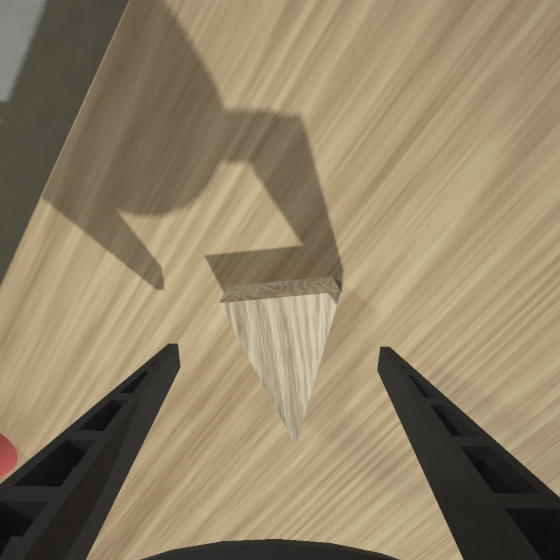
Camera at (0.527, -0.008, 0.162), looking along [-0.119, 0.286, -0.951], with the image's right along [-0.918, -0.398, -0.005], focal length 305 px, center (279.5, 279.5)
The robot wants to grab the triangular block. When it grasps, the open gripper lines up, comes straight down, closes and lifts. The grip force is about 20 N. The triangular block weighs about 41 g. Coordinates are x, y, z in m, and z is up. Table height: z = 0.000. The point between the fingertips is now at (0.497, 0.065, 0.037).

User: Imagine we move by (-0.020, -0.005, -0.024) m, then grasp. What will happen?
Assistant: It's held firmly, and lifts cleanly.

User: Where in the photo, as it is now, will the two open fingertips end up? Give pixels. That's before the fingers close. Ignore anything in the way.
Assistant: (230, 337) and (401, 340)

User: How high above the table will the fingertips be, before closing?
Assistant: 0.013 m

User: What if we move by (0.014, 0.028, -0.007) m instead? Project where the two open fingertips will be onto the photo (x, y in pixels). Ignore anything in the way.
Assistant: (140, 381) and (323, 384)

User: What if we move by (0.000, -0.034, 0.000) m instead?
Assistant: (202, 293) and (416, 297)

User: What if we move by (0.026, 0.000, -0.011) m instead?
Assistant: (136, 325) and (326, 328)
